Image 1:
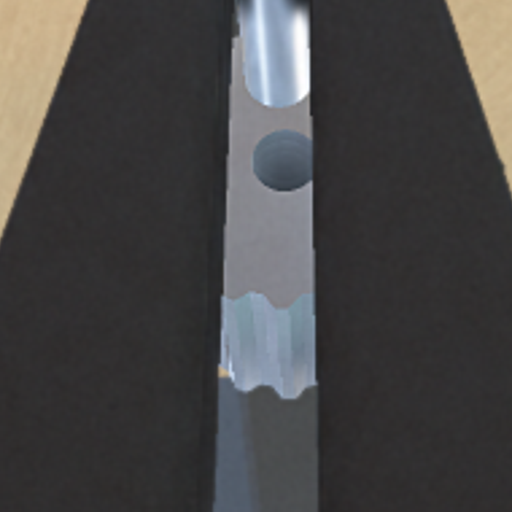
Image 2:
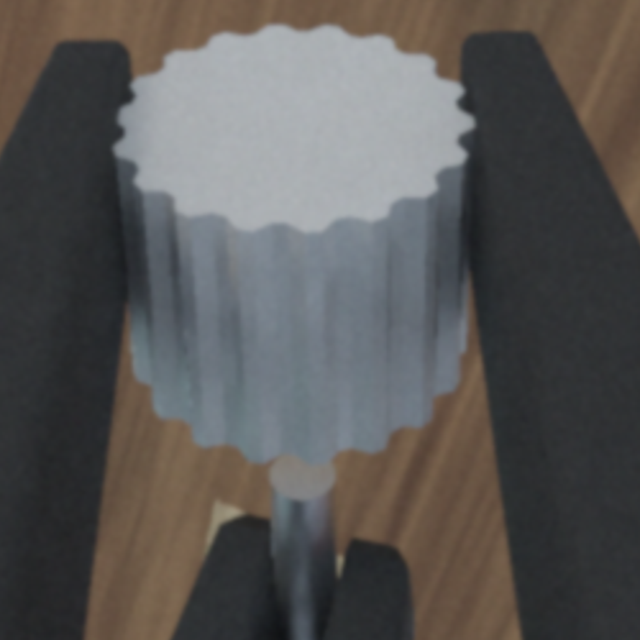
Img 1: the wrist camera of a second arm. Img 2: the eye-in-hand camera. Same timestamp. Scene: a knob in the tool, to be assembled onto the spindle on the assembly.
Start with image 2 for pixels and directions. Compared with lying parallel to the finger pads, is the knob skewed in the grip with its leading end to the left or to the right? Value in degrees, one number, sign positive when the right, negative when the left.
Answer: 0
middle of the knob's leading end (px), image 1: (285, 160)
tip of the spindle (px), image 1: (279, 76)
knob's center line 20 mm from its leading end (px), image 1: (291, 254)
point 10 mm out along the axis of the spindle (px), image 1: (283, 133)
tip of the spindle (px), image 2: (302, 474)
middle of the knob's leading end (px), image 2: (298, 340)
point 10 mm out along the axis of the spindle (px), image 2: (300, 386)
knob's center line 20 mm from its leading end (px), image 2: (292, 135)
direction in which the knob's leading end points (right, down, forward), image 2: [0.03, 0.87, 0.49]
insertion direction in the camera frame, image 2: [0.03, 0.87, 0.49]
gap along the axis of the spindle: 15 mm
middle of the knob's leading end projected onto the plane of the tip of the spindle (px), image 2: (302, 474)
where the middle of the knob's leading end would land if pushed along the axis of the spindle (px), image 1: (279, 76)
